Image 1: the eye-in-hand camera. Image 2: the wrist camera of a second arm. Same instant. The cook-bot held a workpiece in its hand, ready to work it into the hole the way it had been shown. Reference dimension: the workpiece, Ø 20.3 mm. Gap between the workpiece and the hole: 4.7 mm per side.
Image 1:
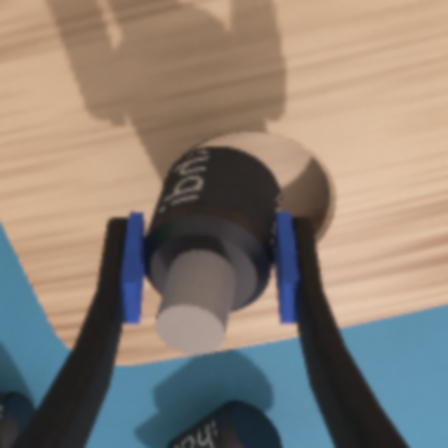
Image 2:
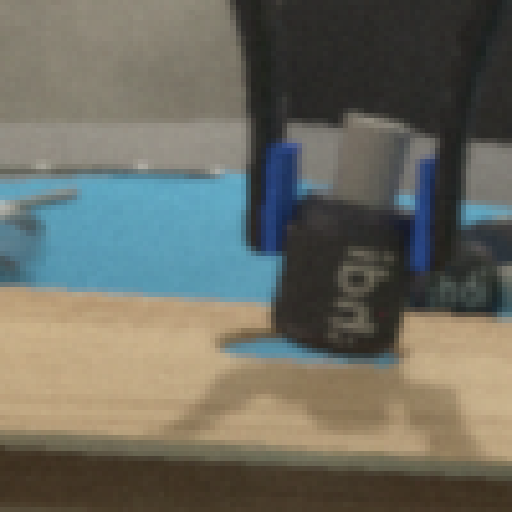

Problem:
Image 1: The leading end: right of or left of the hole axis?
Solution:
Left
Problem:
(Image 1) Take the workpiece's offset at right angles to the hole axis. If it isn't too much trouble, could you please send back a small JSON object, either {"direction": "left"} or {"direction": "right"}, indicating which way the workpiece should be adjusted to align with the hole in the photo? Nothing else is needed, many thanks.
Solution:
{"direction": "right"}
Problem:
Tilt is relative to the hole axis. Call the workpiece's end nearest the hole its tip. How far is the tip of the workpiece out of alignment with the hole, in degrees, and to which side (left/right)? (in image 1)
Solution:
9 degrees, right
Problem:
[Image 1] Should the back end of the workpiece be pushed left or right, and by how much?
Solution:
Right, 9°
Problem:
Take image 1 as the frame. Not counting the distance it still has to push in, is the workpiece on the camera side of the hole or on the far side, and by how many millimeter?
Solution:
On the camera side, 5 mm.
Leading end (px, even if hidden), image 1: x=223, y=188
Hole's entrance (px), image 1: x=248, y=206
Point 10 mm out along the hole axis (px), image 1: x=250, y=240
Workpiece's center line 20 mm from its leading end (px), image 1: x=206, y=263
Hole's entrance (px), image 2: x=312, y=346
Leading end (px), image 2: x=330, y=344
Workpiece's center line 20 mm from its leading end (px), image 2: x=358, y=218
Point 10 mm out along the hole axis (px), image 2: x=316, y=283
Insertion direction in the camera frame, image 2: [-0.07, 0.99, 0.14]
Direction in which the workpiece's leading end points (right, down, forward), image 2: [-0.22, 0.96, 0.16]
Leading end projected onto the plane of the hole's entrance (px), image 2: x=330, y=354
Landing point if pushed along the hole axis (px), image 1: x=223, y=183
